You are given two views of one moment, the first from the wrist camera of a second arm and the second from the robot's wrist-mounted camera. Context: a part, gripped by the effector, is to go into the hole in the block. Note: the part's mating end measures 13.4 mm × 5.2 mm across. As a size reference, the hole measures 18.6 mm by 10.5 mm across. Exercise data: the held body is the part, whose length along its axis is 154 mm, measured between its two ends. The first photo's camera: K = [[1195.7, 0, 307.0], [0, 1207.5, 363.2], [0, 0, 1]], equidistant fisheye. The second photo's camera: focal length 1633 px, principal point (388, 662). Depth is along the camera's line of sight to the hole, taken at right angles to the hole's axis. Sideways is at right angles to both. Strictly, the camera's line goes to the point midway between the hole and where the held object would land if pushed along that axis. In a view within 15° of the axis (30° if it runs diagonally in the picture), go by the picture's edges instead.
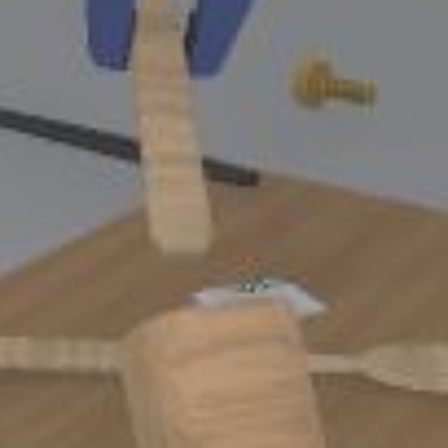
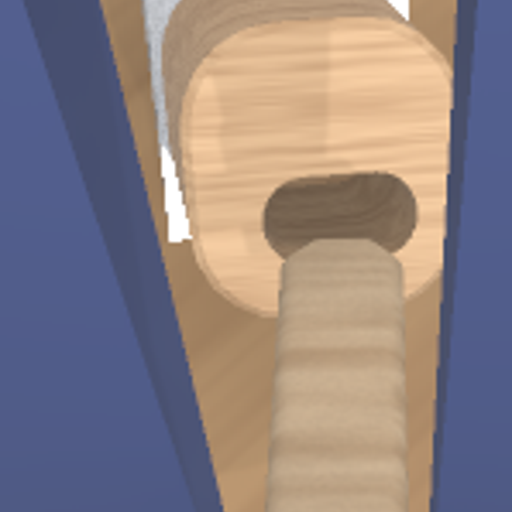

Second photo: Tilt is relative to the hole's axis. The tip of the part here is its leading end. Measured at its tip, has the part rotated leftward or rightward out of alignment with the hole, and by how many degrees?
Rightward, 15°
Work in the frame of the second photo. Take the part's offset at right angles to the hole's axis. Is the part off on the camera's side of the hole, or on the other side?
the camera's side
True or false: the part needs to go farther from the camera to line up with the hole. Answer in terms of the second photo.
True
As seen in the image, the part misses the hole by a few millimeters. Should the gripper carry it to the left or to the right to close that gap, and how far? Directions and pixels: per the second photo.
To the right, 2 mm
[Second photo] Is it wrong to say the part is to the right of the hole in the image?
Yes
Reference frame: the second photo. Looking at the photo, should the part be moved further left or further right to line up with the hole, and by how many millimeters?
Further right, 2 mm
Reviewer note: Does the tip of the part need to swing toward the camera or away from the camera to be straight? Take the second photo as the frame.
The tip needs to swing 11° away from the camera.
